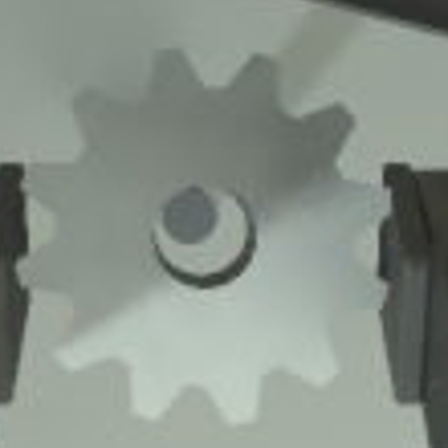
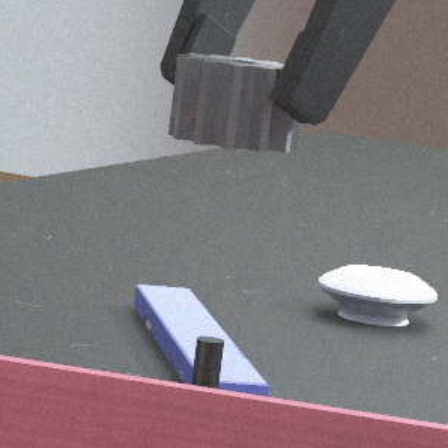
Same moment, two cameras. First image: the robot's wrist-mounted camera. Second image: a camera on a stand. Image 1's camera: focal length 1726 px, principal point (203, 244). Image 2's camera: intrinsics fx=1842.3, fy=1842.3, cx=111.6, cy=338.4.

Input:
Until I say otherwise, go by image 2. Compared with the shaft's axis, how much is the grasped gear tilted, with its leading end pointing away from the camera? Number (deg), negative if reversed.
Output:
0
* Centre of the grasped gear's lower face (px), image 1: (201, 228)
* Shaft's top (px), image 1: (189, 216)
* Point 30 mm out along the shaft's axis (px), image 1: (193, 226)
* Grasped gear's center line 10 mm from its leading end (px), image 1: (203, 233)
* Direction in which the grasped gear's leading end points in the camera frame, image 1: [-0.02, -0.04, 1.00]
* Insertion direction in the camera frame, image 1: [-0.02, -0.05, 1.00]
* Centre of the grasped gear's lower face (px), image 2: (232, 142)
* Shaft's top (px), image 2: (210, 339)
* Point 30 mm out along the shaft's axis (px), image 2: (227, 198)
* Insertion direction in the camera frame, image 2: [-0.11, 0.97, 0.22]
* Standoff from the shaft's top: 42 mm
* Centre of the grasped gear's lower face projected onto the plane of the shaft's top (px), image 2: (208, 339)
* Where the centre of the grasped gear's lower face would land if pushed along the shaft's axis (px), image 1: (193, 214)
